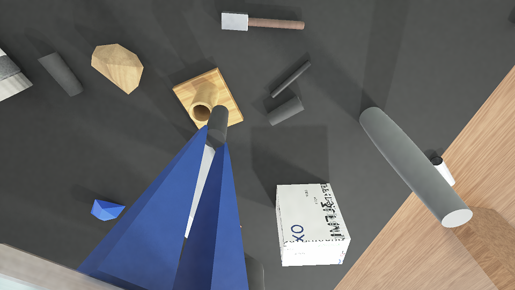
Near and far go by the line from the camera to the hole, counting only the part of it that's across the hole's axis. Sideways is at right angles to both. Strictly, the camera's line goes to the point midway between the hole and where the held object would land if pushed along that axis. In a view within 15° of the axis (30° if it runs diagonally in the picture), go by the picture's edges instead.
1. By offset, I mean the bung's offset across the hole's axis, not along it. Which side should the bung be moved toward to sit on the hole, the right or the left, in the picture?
left

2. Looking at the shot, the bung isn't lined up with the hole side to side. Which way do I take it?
Left

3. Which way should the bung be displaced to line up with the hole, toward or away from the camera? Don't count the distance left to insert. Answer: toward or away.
away
